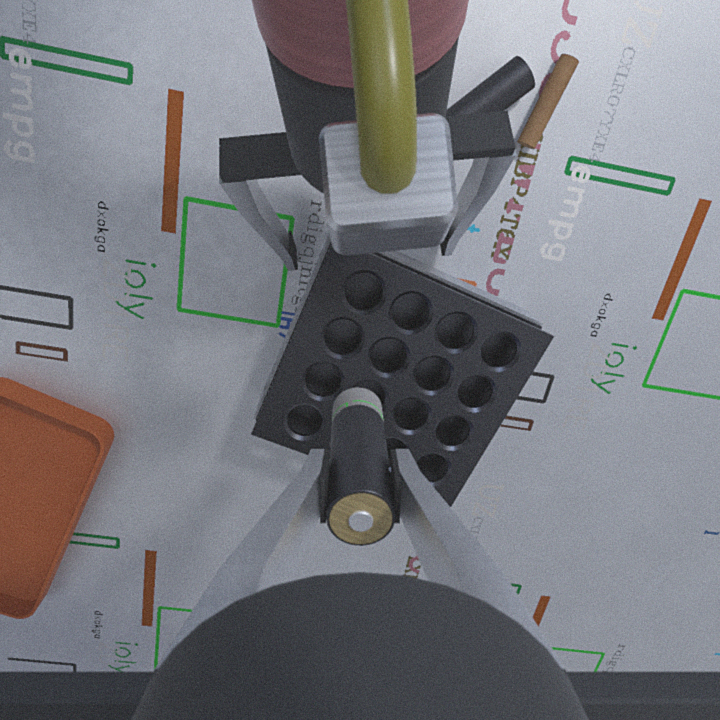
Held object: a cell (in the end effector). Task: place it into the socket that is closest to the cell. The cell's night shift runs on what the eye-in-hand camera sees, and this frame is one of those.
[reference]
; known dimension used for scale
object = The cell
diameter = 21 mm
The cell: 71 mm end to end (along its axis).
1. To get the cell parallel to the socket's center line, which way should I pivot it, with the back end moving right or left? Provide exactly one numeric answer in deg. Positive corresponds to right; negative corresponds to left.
+1
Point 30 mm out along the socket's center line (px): [343, 356]
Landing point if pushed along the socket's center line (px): [351, 341]

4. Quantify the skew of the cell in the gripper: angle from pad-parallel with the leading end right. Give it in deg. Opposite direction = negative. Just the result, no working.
-1
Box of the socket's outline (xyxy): [324, 320, 361, 356]
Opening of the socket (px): [342, 338]
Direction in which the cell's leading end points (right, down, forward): [-0.02, -0.39, 0.92]
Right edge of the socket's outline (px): [361, 337]

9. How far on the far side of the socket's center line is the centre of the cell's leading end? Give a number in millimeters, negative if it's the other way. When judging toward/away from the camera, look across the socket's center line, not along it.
+2.3

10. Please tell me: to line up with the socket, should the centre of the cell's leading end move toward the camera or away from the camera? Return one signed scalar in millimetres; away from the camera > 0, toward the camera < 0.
-2.3
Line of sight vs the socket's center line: 19 degrees

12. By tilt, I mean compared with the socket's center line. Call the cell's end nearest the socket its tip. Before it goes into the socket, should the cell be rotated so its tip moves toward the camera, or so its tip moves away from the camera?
It should be rotated so its tip moves away from the camera.

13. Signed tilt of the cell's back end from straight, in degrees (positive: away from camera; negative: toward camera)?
+2°
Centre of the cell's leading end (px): [357, 409]
